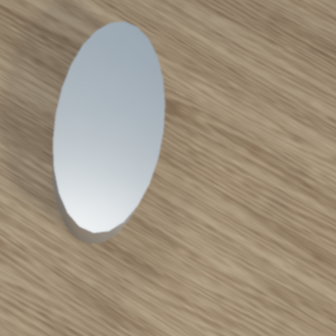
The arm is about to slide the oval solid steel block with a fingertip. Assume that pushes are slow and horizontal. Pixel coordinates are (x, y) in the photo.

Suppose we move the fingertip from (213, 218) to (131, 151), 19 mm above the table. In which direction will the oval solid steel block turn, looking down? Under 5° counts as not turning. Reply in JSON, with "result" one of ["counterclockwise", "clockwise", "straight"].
{"result": "straight"}
